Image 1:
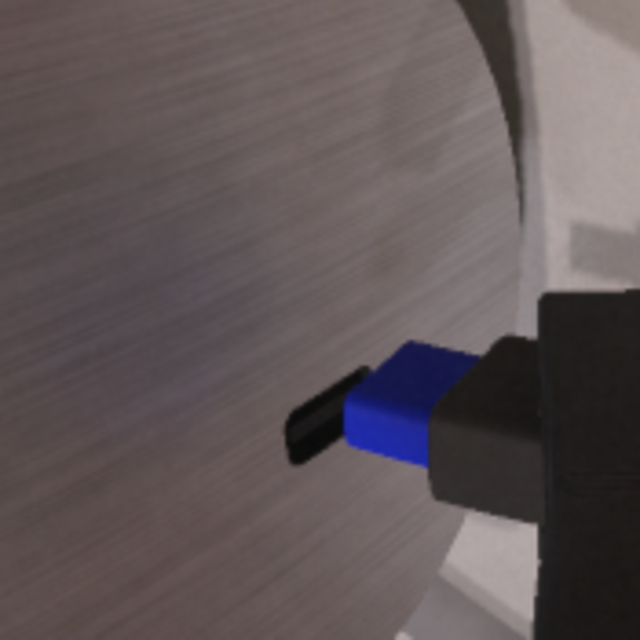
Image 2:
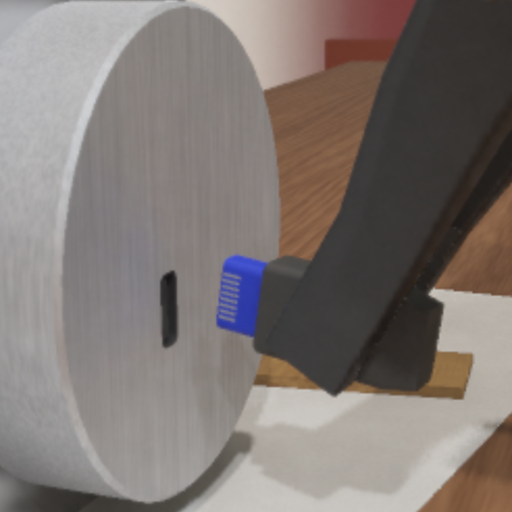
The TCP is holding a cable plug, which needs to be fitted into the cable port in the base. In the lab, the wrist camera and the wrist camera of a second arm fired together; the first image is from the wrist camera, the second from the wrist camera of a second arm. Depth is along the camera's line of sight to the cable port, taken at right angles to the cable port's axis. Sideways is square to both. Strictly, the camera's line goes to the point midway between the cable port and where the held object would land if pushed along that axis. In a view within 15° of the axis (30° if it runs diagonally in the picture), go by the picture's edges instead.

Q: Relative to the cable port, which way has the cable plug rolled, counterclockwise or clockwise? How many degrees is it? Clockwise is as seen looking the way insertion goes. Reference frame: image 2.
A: clockwise, 1.3 deg
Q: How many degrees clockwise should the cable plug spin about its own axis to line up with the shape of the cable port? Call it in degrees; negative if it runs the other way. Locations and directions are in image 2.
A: -1.3
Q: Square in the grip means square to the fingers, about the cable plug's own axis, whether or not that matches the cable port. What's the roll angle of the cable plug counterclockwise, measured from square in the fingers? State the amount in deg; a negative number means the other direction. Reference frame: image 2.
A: -1.7
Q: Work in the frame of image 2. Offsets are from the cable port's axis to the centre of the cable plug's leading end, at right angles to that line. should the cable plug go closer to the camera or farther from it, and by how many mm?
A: closer to the camera, 5.8 mm
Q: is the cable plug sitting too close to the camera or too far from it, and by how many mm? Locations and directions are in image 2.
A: too far from the camera, 5.8 mm
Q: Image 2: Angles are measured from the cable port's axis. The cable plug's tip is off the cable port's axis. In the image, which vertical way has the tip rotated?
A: Up
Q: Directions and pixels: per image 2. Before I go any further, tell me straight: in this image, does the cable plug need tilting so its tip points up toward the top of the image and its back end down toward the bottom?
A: No
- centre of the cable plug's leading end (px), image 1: [379, 391]
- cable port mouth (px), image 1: [332, 415]
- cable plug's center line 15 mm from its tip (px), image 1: [530, 427]
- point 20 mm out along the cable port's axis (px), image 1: [503, 466]
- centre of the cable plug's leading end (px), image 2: [226, 290]
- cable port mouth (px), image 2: [169, 309]
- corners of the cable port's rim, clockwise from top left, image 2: [159, 276], [176, 268], [178, 341], [162, 351]
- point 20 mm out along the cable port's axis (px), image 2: [268, 319]
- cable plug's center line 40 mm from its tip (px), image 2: [426, 346]
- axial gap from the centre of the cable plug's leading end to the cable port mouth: 8.7 mm
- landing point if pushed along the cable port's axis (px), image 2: [185, 287]
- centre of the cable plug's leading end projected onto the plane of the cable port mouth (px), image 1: [307, 368]
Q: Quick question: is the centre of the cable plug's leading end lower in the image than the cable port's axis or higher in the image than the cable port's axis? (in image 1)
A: higher
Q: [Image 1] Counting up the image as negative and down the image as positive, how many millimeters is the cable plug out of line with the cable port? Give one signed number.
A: -3.8 mm
